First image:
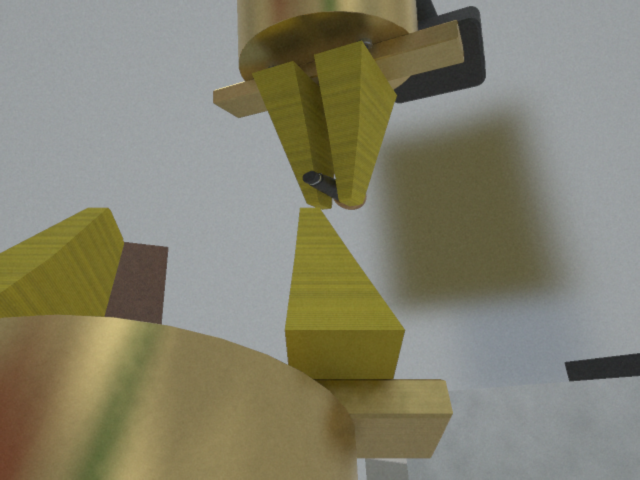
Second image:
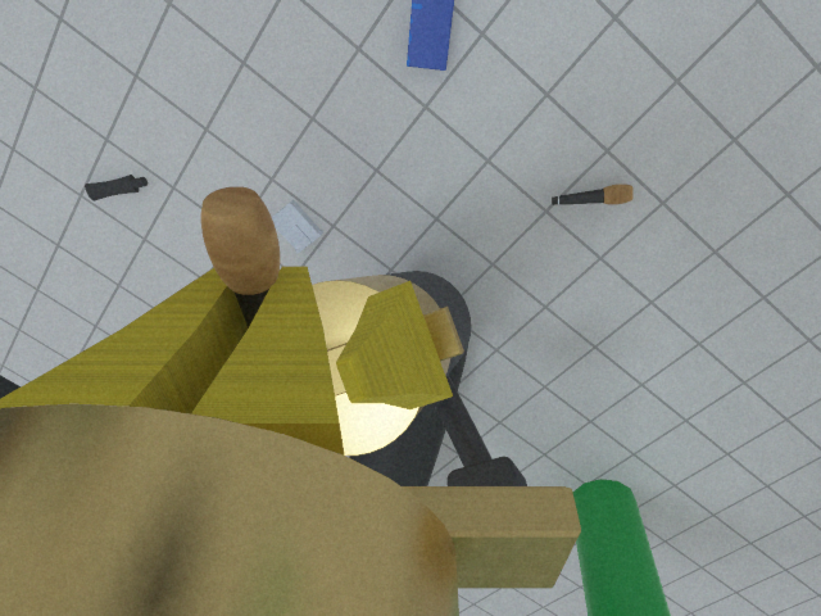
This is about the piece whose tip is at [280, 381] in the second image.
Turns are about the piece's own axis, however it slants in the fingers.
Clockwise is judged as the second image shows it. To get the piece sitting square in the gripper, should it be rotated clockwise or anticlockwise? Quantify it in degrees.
17.7° anticlockwise
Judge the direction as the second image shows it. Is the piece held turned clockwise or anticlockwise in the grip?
Clockwise
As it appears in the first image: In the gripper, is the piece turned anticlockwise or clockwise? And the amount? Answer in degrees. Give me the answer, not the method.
17.7° anticlockwise
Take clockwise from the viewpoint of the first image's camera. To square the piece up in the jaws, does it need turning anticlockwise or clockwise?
Clockwise
